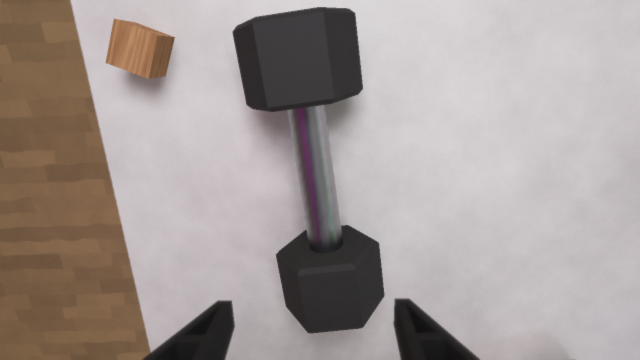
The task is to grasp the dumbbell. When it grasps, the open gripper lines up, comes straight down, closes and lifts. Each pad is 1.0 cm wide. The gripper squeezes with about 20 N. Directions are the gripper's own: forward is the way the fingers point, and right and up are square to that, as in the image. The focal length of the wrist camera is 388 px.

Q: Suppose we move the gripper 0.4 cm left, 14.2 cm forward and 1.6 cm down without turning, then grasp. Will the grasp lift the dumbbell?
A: No
